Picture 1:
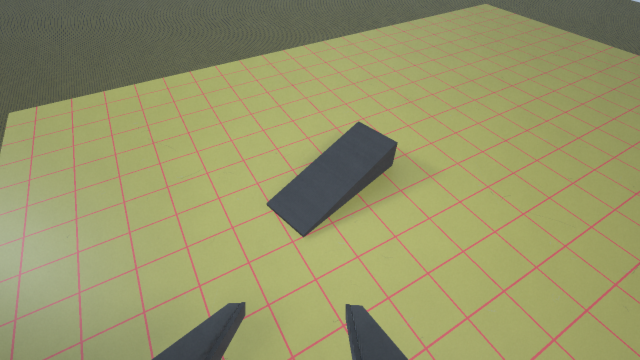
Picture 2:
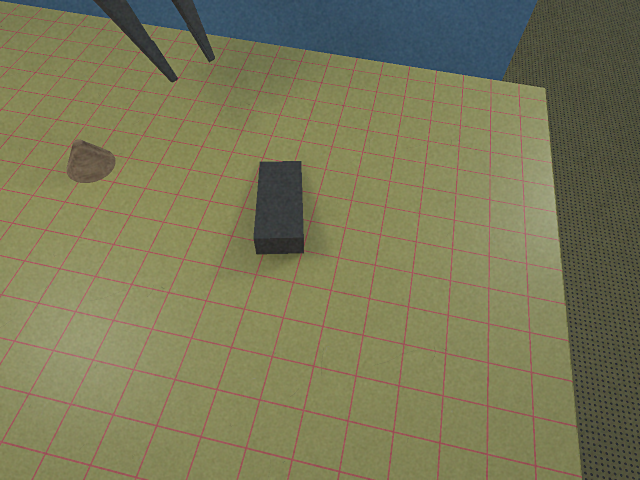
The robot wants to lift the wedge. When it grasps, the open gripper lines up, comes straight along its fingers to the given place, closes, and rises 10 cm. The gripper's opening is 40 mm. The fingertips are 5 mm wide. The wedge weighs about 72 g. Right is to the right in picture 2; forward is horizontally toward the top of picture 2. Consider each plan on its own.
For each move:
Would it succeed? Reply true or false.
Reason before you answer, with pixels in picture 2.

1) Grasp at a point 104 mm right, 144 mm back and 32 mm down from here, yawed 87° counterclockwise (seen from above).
Open fingertips: (279, 193) and (308, 220)
Their height above the table: 42 mm
Way in: clear.
Between the pads: nothing. They close 18 mm to the side of it.
Answer: false

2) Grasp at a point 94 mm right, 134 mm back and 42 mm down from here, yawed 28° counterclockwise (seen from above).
Open fingertips: (277, 220) and (290, 187)
Their height above the table: 33 mm
Way in: clear.
Between the pads: nothing. They close 9 mm short of it.
Answer: false
